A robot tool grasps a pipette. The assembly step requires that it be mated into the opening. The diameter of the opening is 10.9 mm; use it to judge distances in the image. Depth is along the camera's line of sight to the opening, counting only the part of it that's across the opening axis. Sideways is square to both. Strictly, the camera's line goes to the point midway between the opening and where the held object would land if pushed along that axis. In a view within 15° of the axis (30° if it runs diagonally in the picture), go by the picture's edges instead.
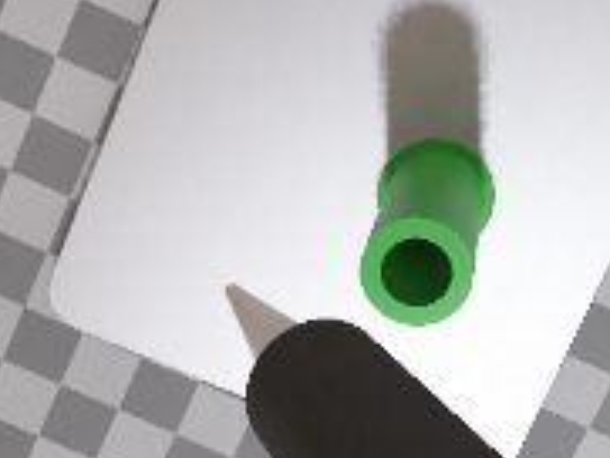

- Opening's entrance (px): (416, 272)
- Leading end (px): (231, 290)
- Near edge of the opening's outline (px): (430, 241)
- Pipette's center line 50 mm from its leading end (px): (351, 428)
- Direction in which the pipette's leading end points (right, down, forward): [-0.44, -0.14, 0.89]
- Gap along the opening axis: 20.6 mm
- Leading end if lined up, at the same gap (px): (403, 326)
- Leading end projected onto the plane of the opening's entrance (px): (263, 240)
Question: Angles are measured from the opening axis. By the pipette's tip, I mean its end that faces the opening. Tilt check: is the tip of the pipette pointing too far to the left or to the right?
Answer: left
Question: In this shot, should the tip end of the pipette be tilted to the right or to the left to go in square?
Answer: It should be tilted to the right.
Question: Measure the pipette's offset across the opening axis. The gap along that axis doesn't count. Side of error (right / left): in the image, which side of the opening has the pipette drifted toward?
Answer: Left
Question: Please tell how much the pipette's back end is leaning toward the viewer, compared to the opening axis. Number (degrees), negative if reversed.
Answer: 14.5
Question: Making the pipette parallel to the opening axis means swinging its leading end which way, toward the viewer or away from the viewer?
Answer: Toward
